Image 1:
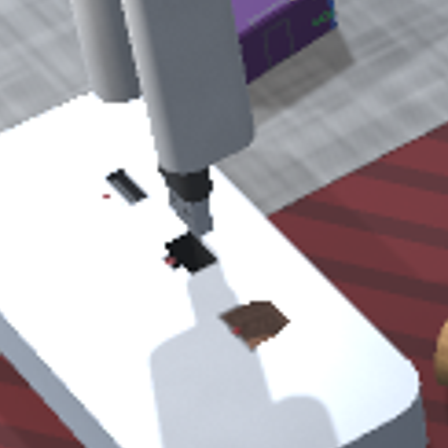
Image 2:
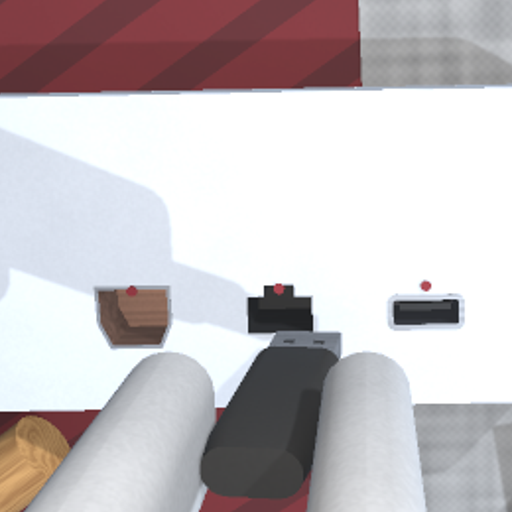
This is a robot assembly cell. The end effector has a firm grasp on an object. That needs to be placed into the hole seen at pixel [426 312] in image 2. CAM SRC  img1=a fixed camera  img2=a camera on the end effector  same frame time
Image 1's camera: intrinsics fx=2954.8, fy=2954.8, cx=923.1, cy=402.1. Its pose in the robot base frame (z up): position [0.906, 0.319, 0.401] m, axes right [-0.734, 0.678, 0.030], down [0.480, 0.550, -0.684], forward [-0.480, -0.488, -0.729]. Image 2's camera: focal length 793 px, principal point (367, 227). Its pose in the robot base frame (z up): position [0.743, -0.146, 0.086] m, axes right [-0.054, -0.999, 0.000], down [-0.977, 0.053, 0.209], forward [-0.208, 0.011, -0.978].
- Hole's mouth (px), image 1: (126, 186)
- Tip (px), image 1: (191, 218)
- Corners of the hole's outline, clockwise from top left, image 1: (103, 177), (122, 168), (150, 196), (131, 206)
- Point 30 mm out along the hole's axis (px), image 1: (103, 85)
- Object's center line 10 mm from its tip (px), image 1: (187, 187)
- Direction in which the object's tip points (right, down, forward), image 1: [-0.09, 0.63, 0.77]
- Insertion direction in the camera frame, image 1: [-0.03, 0.68, 0.73]
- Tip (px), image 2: (309, 342)
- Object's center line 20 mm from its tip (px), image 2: (289, 386)
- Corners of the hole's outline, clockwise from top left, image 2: (393, 300), (458, 299), (458, 323), (393, 324)
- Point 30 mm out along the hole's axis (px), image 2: (440, 374)
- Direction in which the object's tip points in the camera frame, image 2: [0.09, -0.21, 0.97]
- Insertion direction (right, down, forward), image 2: [0.00, -0.21, 0.98]
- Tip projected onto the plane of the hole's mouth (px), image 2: (310, 335)
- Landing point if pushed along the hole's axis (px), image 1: (194, 230)
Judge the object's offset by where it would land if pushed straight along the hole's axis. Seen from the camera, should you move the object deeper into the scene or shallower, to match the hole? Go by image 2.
Shallower
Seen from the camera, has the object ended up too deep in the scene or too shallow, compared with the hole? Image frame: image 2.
Too deep
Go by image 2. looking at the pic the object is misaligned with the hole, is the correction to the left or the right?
to the right
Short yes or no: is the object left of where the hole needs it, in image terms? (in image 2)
Yes
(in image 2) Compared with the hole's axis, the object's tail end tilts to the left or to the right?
Left
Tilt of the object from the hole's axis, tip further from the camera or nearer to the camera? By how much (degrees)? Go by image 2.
0°
